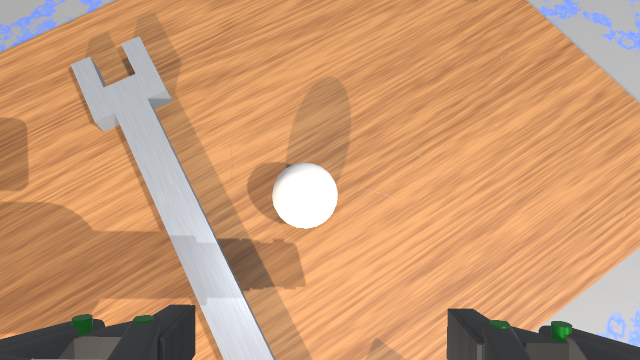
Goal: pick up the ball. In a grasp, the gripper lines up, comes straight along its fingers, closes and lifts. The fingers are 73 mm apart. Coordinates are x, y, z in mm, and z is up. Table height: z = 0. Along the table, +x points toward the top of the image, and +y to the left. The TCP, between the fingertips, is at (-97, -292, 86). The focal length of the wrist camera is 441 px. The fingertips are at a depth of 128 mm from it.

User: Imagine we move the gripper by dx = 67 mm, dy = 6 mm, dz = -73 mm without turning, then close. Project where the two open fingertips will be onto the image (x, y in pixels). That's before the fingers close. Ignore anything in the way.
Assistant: (236, 200) and (381, 201)

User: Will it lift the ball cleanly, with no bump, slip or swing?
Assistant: Yes

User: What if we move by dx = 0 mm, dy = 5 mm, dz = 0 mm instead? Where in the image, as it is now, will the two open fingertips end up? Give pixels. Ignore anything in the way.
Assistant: (177, 329) and (428, 333)

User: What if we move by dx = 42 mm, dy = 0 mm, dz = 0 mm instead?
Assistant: (209, 195) and (432, 198)
